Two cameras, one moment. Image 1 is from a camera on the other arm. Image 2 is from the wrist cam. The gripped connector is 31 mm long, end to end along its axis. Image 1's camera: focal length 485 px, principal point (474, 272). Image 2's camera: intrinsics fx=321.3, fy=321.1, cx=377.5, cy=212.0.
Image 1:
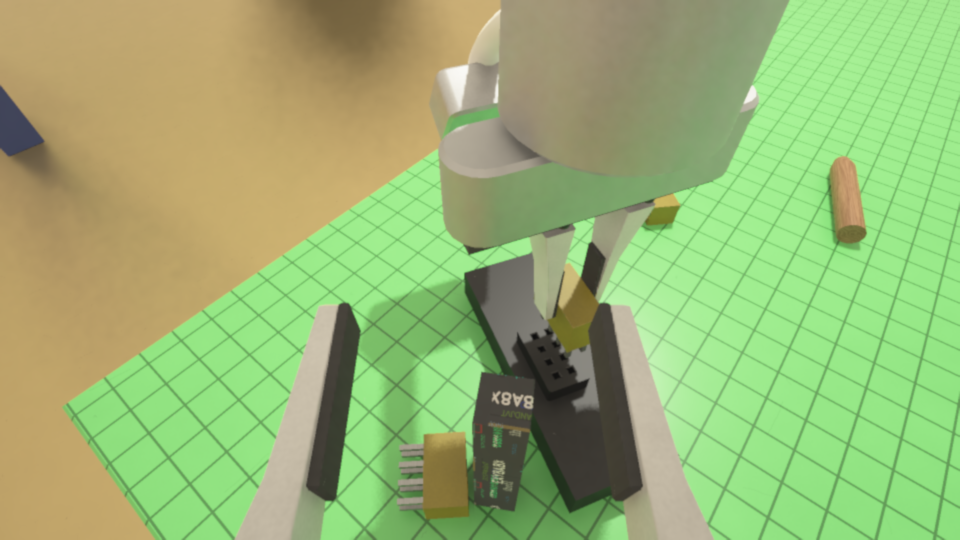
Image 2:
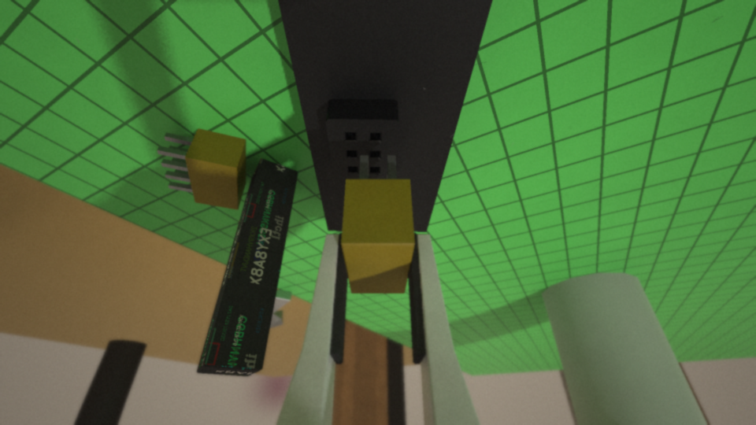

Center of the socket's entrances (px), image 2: (363, 163)
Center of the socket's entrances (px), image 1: (552, 352)
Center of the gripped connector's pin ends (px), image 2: (378, 183)
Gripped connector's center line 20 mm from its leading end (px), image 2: (378, 236)
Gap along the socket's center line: 11 mm
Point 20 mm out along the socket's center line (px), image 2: (361, 209)
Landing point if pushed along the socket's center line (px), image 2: (378, 158)
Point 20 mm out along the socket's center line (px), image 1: (557, 329)
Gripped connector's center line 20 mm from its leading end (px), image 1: (567, 308)
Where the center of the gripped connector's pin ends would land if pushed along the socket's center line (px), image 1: (559, 345)

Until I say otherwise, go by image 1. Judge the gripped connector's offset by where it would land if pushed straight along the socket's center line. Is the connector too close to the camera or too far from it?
Too far

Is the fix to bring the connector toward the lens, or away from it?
Toward the lens, 5 mm.
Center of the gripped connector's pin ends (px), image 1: (562, 332)
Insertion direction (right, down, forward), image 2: [0.00, -0.83, 0.56]
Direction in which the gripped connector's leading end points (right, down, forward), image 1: [0.01, 0.65, 0.76]
